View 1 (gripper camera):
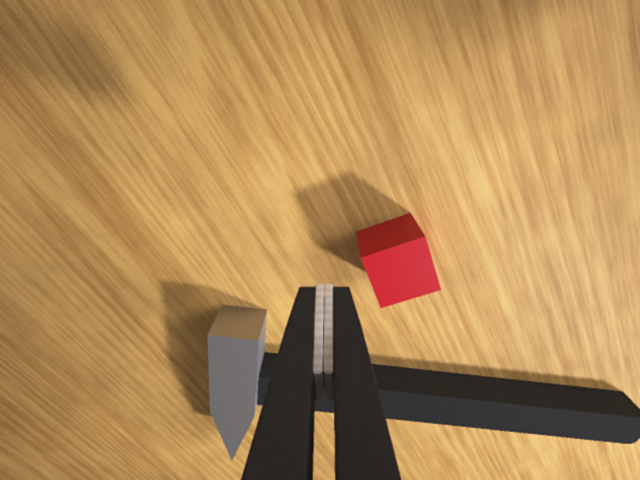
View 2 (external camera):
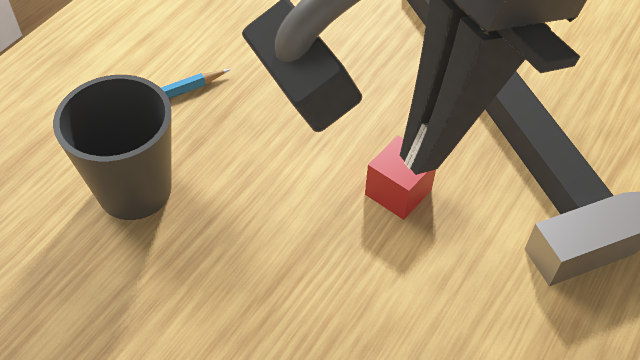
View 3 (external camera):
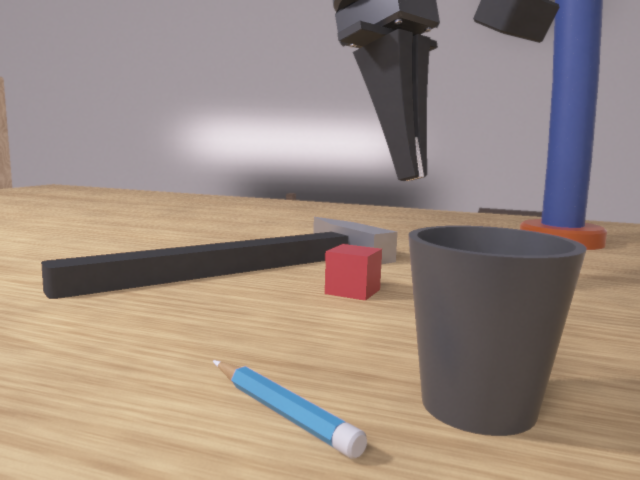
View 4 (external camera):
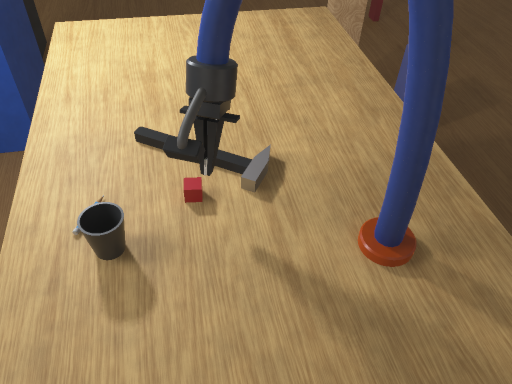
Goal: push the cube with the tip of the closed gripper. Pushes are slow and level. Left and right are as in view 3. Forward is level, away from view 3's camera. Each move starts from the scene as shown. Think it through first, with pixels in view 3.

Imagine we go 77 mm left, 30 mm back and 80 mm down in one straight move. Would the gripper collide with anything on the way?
Path of the gripper's tip: (413, 179) to (301, 295)
Height above the table: 82 mm to 2 mm
After 70 mm, a finger hits the cube at (340, 250).
Answer: Yes.

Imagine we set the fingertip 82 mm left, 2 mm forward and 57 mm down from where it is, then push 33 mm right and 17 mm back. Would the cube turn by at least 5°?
Center of mass: (353, 271)
Path: (297, 252) to (343, 259)
Looking along the push, its line passes 8 mm right of the center of mass.
Pushing on the right turns it counterclockwise.
Answer: Yes.

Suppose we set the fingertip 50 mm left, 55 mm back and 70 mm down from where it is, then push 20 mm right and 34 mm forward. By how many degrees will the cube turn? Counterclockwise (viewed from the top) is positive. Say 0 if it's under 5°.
Center of mass: (353, 271)
Path: (342, 293) to (370, 280)
Looking along the push, its line passes 15 mm right of the center of mass.
Pushing on the right turns it counterclockwise.
Answer: 31

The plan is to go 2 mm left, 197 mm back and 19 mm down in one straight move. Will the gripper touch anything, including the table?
Path of the gripper's tip: (413, 179) to (498, 274)
Height above the table: 82 mm to 63 mm
After 133 mm, a finger hits the cup at (460, 225).
Answer: Yes

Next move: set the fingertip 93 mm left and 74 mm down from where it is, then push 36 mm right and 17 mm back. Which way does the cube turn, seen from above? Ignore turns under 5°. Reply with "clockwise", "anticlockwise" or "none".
Center of mass: (353, 271)
Path: (281, 276) to (330, 283)
Looking along the push, its line passes 13 mm right of the center of mass.
Pushing on the right turns it counterclockwise.
Answer: anticlockwise

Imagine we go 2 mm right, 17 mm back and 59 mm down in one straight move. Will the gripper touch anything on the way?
Path of the gripper's tip: (413, 179) to (415, 265)
Height above the table: 82 mm to 23 mm
Nothing is in the way.
Answer: No.
